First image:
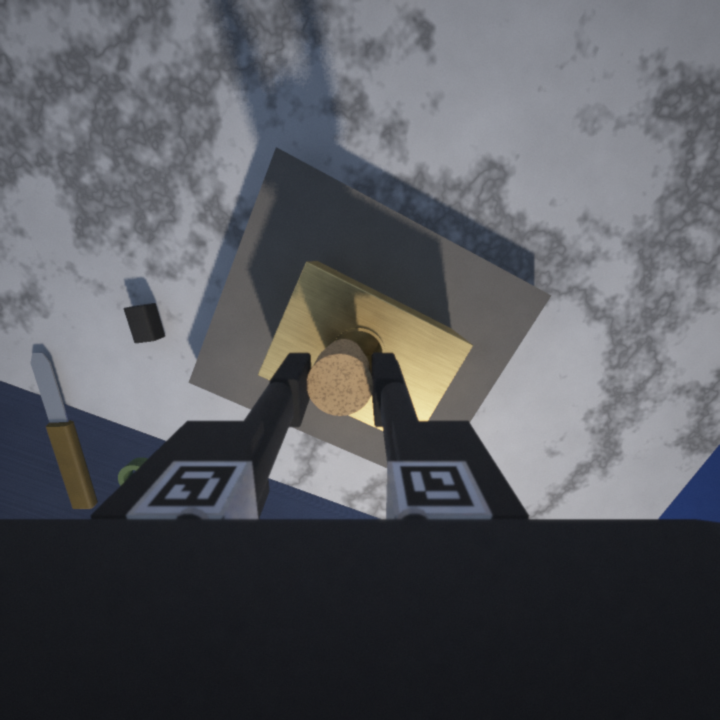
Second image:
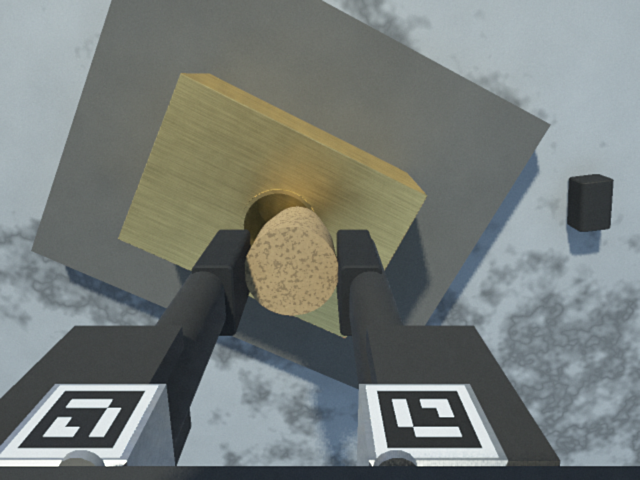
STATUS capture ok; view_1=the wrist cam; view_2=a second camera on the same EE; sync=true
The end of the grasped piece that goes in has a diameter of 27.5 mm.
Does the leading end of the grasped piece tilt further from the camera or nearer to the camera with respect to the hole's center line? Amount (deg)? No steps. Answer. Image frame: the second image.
1° further
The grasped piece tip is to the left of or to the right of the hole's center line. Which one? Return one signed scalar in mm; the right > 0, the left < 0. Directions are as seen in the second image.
+8
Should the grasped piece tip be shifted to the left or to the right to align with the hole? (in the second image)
Left
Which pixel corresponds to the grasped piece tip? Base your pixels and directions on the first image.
[344, 357]
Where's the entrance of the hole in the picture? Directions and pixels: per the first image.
[358, 354]
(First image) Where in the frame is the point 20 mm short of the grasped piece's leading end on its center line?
[342, 369]
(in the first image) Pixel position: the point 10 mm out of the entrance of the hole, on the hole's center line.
[358, 359]
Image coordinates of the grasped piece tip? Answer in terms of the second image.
[297, 232]
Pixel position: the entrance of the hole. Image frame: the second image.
[278, 227]
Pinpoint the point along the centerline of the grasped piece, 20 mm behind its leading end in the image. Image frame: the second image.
[295, 249]
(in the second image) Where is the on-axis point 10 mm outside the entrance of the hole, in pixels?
[276, 235]
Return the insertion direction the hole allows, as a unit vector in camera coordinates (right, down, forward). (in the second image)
[0.00, -0.32, 0.95]
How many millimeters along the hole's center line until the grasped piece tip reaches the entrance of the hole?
6 mm
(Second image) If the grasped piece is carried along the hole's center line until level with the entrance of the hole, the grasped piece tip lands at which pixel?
[298, 228]
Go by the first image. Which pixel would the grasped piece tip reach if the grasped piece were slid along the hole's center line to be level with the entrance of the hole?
[344, 354]
